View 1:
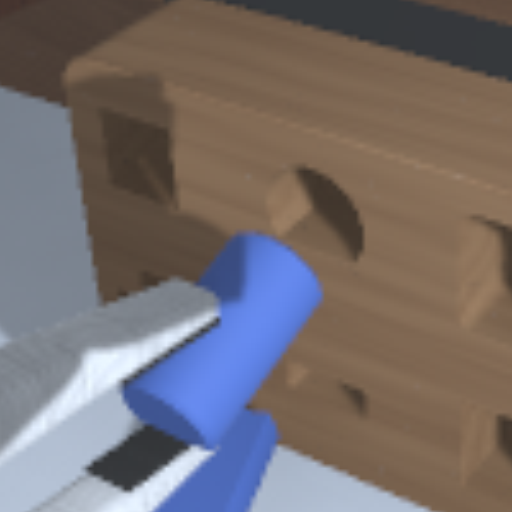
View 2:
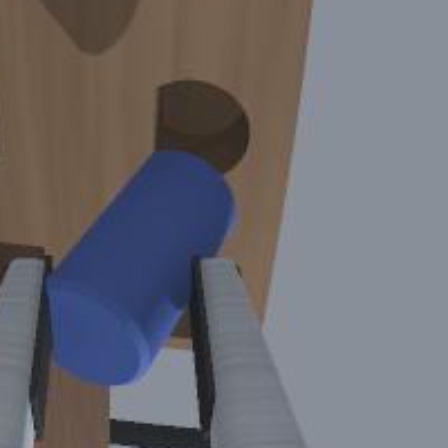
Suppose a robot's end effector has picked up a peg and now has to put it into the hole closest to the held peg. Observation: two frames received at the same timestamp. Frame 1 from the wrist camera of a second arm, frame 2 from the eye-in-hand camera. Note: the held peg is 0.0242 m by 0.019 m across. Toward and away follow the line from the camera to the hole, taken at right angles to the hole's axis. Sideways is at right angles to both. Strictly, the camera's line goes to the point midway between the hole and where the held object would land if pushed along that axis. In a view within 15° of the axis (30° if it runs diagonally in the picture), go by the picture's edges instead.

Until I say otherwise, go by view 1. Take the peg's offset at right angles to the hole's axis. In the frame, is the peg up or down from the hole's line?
It's down from the line in the frame.
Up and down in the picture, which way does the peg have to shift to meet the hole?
Up
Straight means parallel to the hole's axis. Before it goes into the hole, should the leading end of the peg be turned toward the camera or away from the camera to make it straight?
away
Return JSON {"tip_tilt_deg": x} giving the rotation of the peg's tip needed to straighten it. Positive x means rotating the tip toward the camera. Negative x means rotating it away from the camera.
{"tip_tilt_deg": -13}
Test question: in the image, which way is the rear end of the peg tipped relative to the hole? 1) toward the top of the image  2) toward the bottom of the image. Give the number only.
2
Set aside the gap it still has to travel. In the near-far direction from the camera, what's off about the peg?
It's too near the camera.
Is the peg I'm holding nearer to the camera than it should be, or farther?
It's nearer than it should be.
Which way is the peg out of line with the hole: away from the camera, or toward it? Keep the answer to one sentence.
It is out of line toward the camera.
